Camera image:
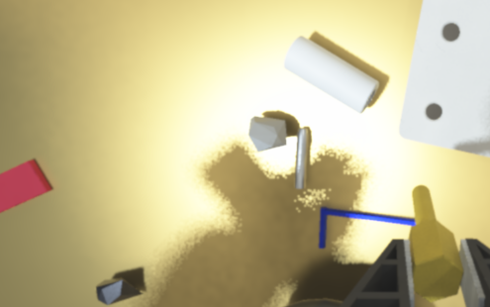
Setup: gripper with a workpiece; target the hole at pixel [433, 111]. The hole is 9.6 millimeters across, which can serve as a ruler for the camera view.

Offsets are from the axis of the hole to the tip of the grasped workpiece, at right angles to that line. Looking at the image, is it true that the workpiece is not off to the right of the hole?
Yes

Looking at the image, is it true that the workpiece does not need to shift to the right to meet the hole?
No

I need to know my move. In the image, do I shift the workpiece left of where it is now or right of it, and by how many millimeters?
Right of it, 4.1 mm

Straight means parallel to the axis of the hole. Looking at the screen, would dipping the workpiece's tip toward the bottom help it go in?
Yes

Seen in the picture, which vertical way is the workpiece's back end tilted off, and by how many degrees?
Down, 7°

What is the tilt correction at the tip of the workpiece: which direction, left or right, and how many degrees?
Right, 8°

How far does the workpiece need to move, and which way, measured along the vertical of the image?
33.2 mm toward the top

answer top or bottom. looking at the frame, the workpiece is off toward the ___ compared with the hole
bottom
